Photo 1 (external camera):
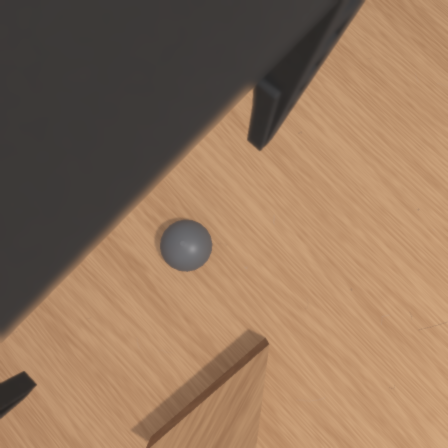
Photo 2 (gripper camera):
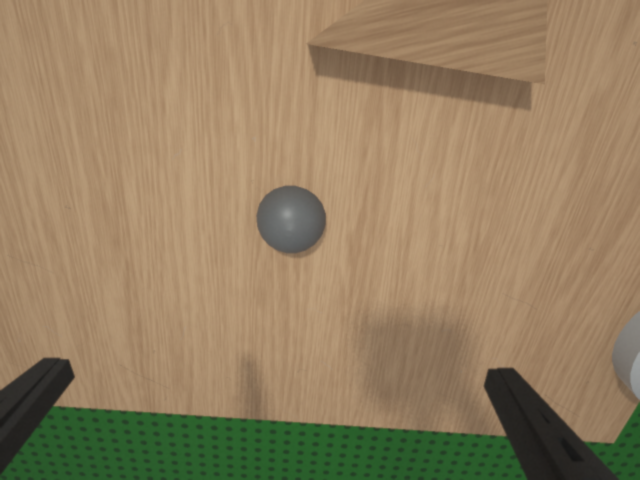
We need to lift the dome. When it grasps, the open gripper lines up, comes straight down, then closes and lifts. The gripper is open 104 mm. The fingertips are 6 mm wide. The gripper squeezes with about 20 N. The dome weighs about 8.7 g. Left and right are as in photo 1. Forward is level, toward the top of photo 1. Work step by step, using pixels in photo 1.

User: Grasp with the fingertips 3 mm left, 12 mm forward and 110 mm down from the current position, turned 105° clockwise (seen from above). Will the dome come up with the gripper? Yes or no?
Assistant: Open fingertips: (146, 182) and (224, 310)
Their height above the table: 13 mm
Way in: clear.
The fingers overlap it by 6 mm from their tips.
They meet a corner or a slope.
That's too steep for friction to hold.
Answer: No
